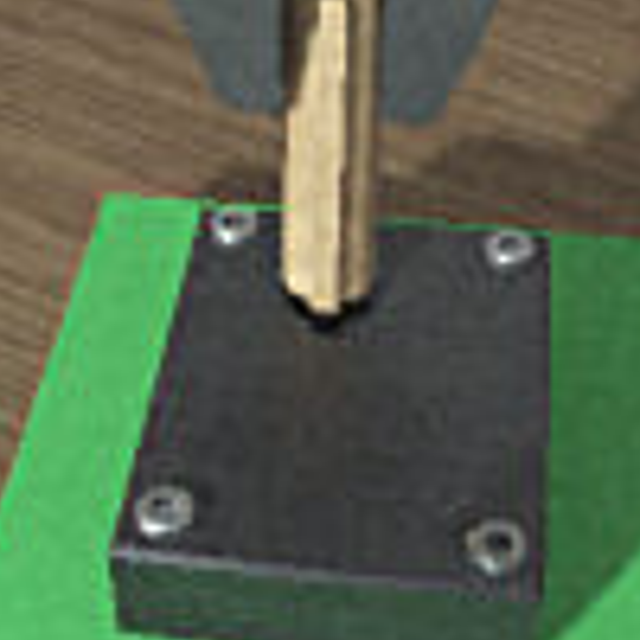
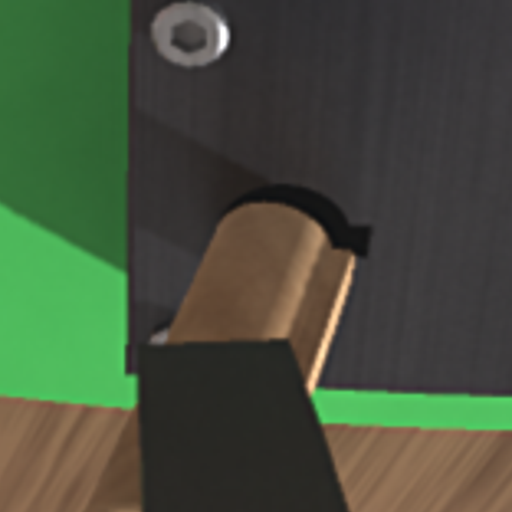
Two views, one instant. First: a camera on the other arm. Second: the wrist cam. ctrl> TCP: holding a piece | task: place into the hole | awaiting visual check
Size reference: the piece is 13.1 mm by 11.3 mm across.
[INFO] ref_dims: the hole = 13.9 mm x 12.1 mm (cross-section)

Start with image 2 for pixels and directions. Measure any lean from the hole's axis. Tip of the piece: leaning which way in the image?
Right
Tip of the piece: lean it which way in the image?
Left
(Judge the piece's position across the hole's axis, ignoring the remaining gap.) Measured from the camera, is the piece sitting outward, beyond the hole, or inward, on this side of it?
Outward
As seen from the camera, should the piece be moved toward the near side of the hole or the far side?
near
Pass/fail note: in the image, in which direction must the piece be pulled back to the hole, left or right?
Right
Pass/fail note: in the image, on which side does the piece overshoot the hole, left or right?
Left
